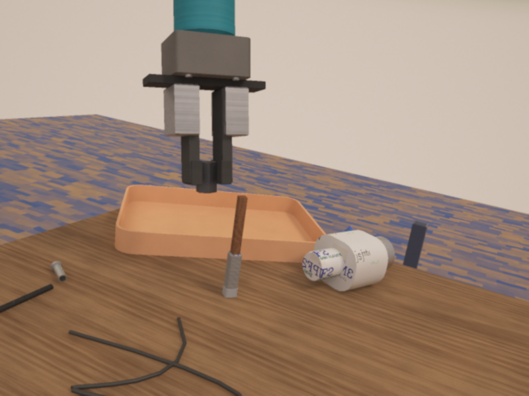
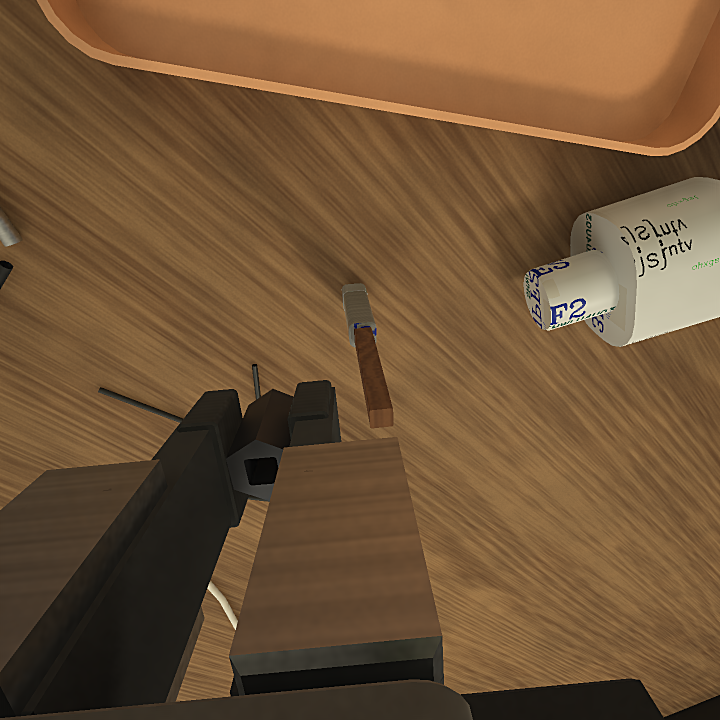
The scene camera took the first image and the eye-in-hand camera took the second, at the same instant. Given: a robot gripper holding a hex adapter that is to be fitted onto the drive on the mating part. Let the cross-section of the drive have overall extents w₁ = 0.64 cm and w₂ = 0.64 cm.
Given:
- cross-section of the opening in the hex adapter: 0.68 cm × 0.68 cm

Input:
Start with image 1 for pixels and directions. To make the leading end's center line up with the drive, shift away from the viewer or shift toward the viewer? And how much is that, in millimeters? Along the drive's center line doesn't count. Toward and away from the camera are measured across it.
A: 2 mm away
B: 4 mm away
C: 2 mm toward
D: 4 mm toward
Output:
B

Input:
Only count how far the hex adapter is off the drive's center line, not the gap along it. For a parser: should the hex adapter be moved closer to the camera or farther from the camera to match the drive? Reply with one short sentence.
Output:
It should be moved farther from the camera.

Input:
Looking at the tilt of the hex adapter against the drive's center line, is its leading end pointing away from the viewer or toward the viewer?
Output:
toward

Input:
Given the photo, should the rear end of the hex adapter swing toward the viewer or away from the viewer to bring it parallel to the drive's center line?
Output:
toward

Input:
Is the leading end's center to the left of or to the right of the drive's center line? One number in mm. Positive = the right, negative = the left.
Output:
-27

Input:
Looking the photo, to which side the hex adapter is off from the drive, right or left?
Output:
Left

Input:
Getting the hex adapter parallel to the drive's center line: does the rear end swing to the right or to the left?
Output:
right

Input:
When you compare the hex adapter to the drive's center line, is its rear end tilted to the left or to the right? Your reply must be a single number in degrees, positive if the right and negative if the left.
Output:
-6

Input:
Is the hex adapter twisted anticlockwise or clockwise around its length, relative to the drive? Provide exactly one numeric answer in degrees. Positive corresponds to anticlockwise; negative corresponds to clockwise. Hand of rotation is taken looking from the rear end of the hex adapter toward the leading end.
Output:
2

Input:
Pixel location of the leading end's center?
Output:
(206, 191)

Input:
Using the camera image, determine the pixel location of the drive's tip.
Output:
(242, 196)

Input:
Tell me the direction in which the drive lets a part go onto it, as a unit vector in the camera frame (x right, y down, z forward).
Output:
[-0.14, 0.95, 0.28]

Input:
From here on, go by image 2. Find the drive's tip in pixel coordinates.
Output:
(381, 418)

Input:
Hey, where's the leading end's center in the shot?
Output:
(278, 415)

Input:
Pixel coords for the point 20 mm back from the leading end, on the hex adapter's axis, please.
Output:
(264, 464)

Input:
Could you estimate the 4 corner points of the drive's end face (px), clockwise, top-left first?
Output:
(369, 410), (393, 408), (393, 426), (370, 428)

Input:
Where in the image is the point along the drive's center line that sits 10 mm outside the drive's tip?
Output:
(387, 444)

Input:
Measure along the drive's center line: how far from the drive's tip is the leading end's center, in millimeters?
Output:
1 mm

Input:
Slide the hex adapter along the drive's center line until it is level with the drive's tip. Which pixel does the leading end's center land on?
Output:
(278, 412)

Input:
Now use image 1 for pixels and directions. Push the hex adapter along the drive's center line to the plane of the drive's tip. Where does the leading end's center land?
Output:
(206, 193)

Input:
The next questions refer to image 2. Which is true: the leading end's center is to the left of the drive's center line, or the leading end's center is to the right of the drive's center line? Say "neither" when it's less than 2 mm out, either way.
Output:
left

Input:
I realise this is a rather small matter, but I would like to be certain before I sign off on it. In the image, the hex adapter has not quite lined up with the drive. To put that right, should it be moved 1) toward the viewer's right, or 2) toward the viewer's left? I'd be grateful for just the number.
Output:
1

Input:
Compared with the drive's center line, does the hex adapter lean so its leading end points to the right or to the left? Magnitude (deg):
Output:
right, 4°

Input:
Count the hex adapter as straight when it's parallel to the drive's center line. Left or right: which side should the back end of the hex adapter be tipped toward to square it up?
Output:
Right
